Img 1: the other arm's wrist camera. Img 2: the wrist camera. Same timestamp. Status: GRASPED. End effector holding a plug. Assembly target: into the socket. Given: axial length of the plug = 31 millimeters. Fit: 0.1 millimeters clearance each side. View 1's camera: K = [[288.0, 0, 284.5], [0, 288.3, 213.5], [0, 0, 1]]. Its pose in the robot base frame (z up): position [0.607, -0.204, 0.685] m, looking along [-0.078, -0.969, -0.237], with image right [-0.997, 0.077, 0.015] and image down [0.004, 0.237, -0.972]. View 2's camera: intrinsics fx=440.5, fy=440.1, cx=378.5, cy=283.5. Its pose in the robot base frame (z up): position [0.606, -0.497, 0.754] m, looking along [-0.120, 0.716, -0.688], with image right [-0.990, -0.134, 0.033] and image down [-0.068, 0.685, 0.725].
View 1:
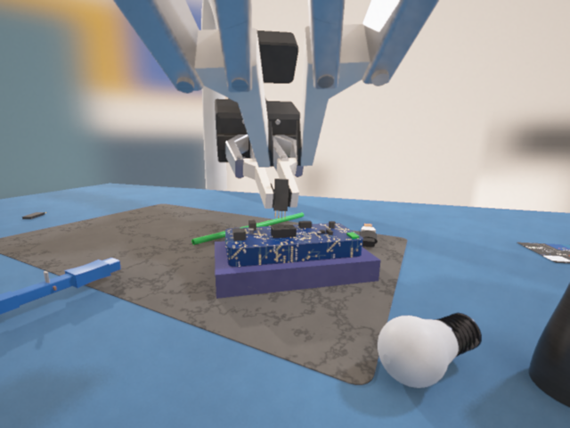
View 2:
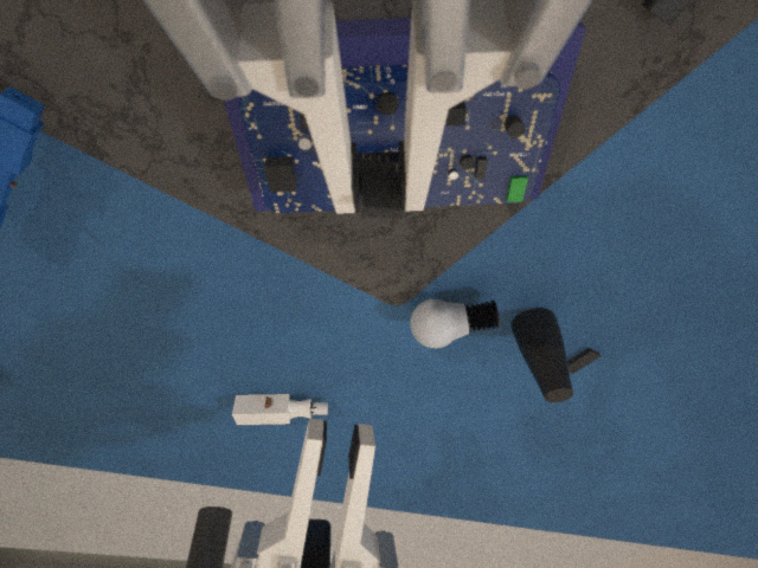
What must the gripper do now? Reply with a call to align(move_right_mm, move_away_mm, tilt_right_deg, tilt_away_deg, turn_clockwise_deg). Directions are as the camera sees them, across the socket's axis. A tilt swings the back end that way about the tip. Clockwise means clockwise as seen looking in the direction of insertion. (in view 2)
align(0.2, 10.1, -2, 2, -10)
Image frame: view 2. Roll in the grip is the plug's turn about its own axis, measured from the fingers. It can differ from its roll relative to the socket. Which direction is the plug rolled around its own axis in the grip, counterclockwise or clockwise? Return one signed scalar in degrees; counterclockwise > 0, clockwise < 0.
-10
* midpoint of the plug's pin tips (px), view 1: (280, 218)
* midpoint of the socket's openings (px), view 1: (283, 226)
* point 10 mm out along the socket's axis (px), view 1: (283, 213)
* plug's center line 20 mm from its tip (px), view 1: (281, 193)
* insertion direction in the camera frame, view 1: [-0.01, 0.97, 0.24]
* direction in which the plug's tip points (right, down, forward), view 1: [-0.05, 0.98, 0.20]
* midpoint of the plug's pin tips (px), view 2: (375, 156)
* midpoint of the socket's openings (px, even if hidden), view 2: (377, 176)
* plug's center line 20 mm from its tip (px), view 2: (379, 190)
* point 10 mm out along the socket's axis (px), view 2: (377, 193)
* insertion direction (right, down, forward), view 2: [-0.03, -0.73, 0.69]
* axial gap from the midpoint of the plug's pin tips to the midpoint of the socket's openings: 3.9 mm
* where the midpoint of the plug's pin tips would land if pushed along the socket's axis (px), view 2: (374, 150)
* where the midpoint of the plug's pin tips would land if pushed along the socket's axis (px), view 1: (280, 223)
